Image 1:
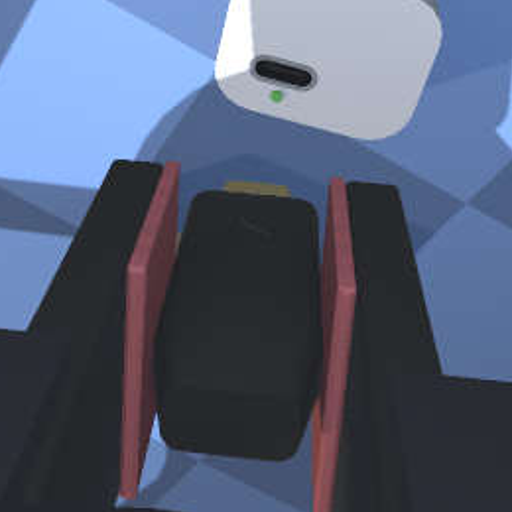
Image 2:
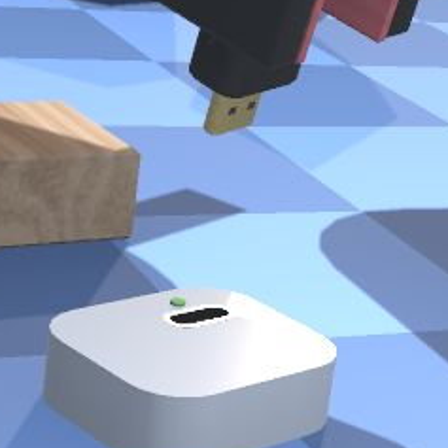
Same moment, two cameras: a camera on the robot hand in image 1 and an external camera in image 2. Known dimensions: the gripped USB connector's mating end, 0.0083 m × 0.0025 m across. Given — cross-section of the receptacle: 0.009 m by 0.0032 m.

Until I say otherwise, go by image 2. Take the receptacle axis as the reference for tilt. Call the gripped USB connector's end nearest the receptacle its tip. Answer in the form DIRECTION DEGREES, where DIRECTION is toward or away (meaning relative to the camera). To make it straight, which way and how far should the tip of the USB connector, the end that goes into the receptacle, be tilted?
toward 11
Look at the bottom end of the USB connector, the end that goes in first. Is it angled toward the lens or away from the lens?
away
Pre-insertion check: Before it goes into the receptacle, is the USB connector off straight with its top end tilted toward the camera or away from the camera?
Its top end is tilted 11° toward the camera.
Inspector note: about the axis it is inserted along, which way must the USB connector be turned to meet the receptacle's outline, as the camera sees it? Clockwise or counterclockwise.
clockwise
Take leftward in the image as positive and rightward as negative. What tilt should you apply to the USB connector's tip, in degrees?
-8°
